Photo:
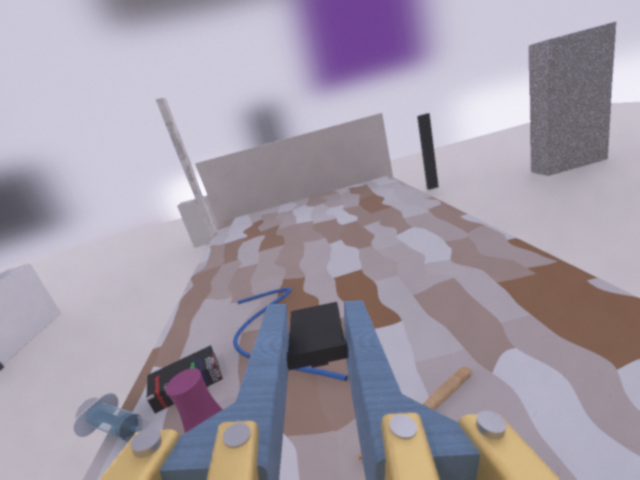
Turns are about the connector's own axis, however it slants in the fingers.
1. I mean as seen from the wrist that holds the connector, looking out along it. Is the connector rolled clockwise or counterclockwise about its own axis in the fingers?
counterclockwise

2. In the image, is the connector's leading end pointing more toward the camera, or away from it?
away

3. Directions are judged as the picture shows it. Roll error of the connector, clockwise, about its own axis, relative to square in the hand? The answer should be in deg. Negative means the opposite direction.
-11
